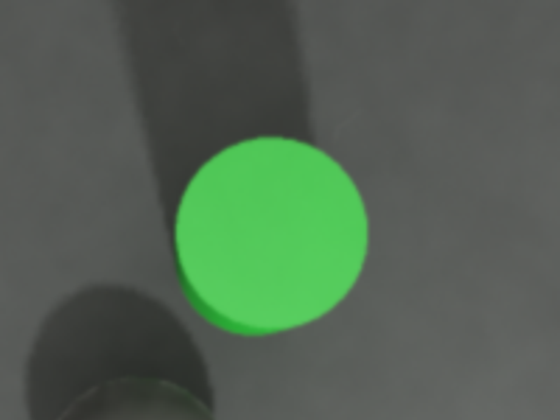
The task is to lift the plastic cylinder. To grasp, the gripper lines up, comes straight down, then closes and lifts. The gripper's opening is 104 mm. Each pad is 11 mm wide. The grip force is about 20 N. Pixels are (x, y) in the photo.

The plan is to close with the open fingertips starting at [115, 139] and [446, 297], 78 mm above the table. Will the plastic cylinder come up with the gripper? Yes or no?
Yes
